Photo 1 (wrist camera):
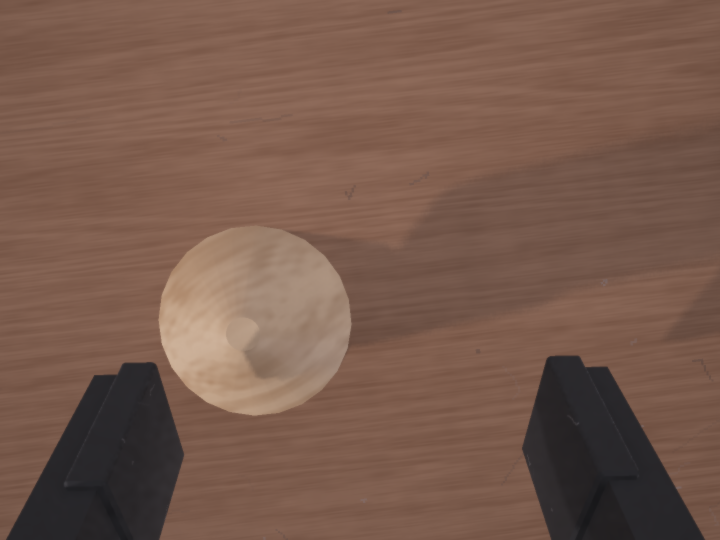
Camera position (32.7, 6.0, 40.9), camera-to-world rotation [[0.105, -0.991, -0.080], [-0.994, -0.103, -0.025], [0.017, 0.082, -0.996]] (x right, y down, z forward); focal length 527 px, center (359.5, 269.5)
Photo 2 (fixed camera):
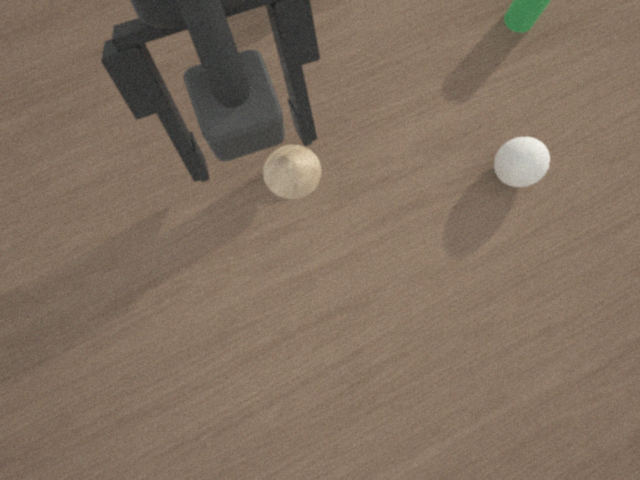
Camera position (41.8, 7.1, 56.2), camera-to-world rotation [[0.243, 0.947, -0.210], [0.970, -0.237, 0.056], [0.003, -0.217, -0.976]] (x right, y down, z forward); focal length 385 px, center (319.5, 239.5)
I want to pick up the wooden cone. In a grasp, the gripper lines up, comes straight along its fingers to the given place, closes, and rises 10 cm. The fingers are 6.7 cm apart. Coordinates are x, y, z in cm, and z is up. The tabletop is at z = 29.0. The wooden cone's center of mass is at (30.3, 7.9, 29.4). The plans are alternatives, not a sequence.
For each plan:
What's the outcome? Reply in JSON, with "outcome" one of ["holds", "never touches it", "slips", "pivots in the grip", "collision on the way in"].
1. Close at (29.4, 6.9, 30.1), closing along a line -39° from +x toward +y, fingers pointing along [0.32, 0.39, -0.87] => {"outcome": "never touches it"}
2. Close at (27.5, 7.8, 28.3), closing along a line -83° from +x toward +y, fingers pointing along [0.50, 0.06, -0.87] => {"outcome": "collision on the way in"}
